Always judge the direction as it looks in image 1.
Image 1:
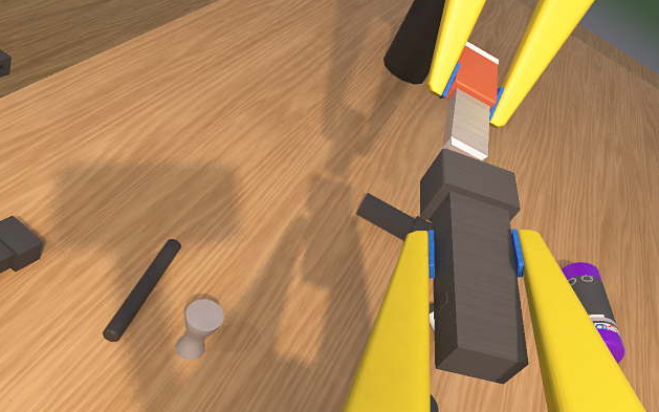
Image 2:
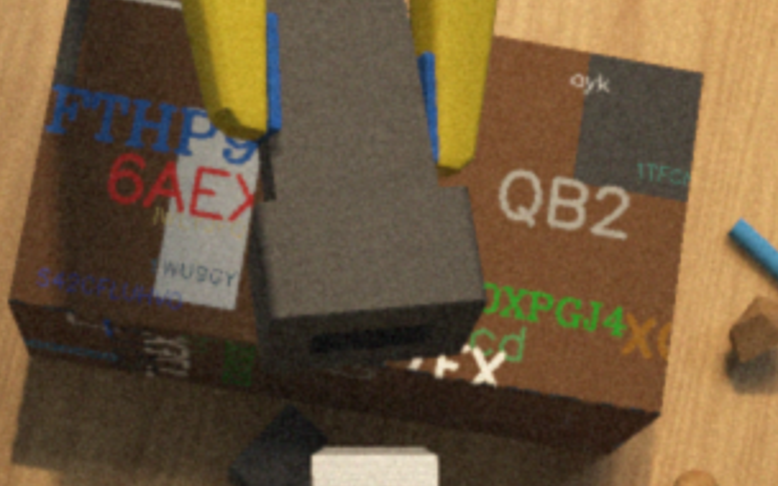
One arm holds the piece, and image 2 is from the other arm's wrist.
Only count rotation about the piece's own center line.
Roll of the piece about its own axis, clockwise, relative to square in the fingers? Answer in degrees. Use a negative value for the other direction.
27
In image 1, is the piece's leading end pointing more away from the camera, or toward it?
away
